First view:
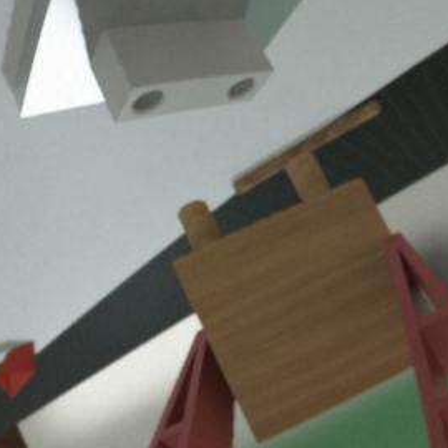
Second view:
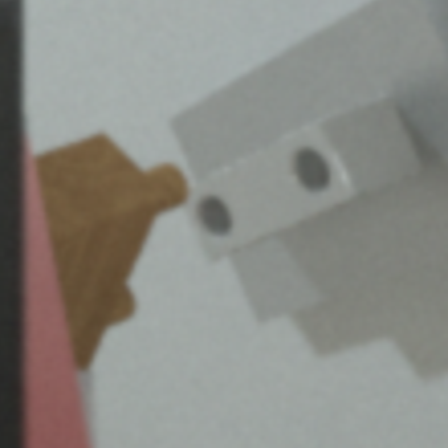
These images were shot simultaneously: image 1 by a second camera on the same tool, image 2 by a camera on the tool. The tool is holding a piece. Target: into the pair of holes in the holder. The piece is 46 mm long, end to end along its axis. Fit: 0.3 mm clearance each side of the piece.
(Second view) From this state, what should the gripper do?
Twist the piece 29 degrees clockwise, as seen from its back end. Then push it straight in.
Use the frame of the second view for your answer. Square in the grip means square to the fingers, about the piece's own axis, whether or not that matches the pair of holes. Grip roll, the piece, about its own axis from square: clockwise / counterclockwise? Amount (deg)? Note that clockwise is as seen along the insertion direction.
26 degrees clockwise
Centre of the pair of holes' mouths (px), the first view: (198, 94)
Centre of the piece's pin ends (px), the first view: (244, 182)
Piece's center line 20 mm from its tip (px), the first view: (290, 273)
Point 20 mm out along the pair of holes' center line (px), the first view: (240, 174)
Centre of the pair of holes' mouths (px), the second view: (259, 196)
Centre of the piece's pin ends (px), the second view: (148, 242)
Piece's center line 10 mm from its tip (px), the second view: (94, 265)
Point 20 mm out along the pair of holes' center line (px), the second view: (158, 238)
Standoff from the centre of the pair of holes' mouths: 22 mm
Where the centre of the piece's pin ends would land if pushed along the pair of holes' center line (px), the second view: (259, 196)
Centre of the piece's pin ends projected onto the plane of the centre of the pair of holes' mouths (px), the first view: (198, 94)
